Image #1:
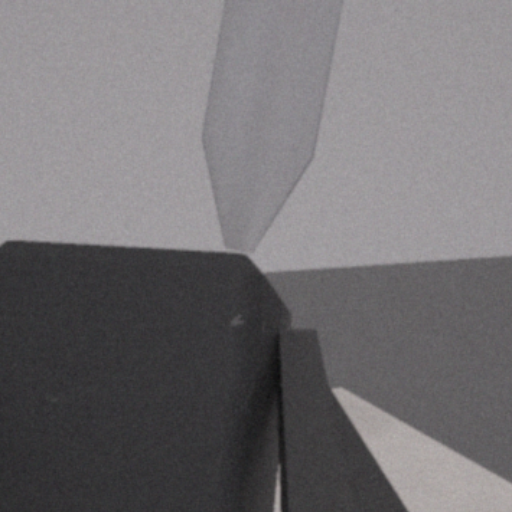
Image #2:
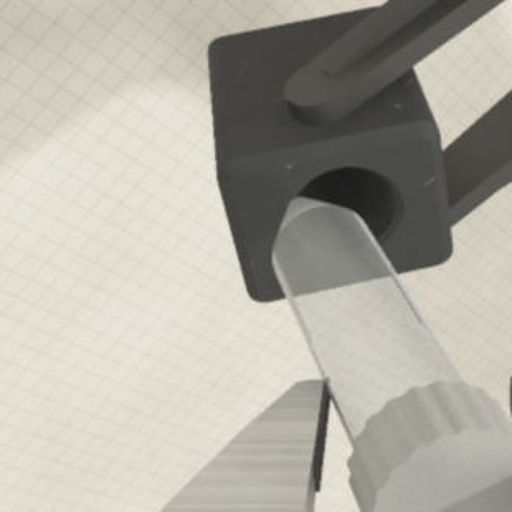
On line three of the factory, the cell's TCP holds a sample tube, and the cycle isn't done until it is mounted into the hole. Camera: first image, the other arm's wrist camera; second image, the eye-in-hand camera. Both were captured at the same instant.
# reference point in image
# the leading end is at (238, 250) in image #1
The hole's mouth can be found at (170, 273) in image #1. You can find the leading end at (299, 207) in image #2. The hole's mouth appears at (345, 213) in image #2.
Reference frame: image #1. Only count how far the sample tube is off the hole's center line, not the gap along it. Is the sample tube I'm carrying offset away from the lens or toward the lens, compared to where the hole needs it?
It's offset away from the lens.
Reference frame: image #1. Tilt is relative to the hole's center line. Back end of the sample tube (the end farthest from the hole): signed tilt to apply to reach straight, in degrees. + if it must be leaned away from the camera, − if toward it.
11°
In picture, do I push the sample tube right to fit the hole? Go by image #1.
No
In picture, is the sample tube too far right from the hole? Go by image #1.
Yes
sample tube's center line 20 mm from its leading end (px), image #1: (266, 99)
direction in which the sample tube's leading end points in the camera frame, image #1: [-0.18, 0.97, 0.15]
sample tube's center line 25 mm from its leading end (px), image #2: (343, 291)
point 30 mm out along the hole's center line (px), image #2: (376, 340)
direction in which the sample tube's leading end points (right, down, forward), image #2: [-0.32, -0.39, 0.86]
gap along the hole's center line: 5 mm
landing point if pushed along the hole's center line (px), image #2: (295, 189)
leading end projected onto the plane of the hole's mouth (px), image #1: (235, 287)
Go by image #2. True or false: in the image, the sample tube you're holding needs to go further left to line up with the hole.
False
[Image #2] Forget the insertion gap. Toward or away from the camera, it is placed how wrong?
Too much toward the camera
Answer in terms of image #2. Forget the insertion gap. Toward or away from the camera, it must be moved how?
Away from the camera
